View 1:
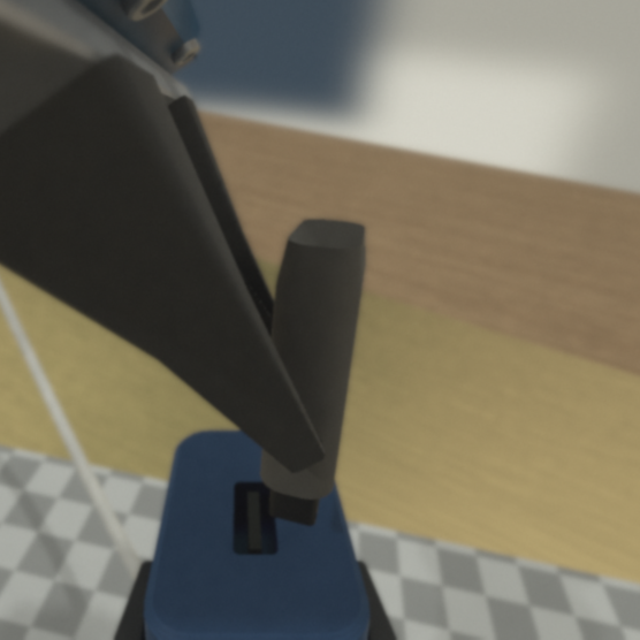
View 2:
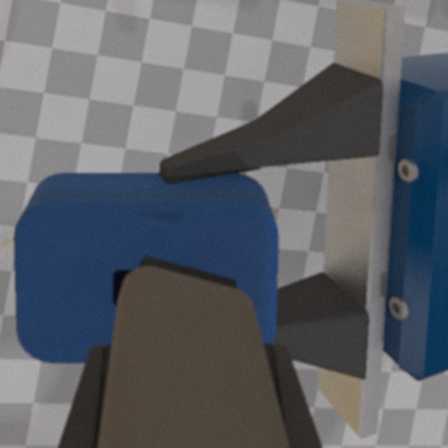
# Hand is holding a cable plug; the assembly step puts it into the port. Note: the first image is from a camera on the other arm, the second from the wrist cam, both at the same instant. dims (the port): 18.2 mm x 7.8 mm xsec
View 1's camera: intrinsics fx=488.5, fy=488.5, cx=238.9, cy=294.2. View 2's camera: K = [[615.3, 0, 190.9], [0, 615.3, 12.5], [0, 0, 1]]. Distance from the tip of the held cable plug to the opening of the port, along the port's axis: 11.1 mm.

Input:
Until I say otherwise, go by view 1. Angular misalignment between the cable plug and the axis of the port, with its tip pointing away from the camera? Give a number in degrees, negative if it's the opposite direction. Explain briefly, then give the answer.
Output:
Tip at (299, 484)
30 mm back along its center line: (318, 322)
If it were straight, that would be at (307, 320)
The difference has a component of 1.0 px nearer to the camera
At about 2.5 px/mm, that's 1.0 / 2.5 = 0.4 mm
Its rear end leans asin(0.4 / 30) = 1° that way, so its tip points further from the camera
So: 1

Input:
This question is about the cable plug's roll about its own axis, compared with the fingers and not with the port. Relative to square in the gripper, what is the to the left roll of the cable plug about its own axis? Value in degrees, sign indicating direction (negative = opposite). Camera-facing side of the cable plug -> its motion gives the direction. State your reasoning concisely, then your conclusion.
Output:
Across its tip, its midline runs from (278, 479) to (321, 489)
Square in the fingers, that would run from (278, 483) to (321, 485)
So it's rolled about 16° to the left
So: 16

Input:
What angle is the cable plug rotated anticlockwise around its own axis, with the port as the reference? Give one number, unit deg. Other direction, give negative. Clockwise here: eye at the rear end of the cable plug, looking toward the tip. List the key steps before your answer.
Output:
Across its tip, its midline runs from (278, 479) to (321, 489)
Matched to the port, that would run from (278, 483) to (321, 485)
So it's rolled about 16° clockwise
So: -16

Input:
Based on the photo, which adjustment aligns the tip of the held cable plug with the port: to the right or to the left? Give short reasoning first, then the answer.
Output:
Tip at (299, 484), port at (254, 514)
Gap along the axis ≈ 11.1 mm
Pushed straight in, it lands at (297, 535)
Its miss has a component of 43.8 px to the right
Scale that way ≈ 5.5 px/mm
Offset = 43.8 / 5.5 = 8.0 mm
So: Left

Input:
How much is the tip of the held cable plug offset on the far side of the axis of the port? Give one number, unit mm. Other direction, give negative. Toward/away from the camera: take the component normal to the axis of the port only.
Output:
-4.3

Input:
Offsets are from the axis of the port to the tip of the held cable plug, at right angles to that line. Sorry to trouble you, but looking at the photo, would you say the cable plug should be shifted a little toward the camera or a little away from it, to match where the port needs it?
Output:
away

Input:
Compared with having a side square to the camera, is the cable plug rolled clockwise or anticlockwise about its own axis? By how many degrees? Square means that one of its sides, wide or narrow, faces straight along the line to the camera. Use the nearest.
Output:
5° clockwise
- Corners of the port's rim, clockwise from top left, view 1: (233, 481), (272, 481), (278, 555), (232, 555)
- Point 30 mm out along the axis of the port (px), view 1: (256, 371)
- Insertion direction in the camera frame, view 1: [0.00, 0.95, 0.32]
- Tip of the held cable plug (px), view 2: (184, 285)
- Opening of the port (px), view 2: (158, 288)
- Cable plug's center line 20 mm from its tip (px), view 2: (188, 358)
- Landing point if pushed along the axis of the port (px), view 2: (183, 252)
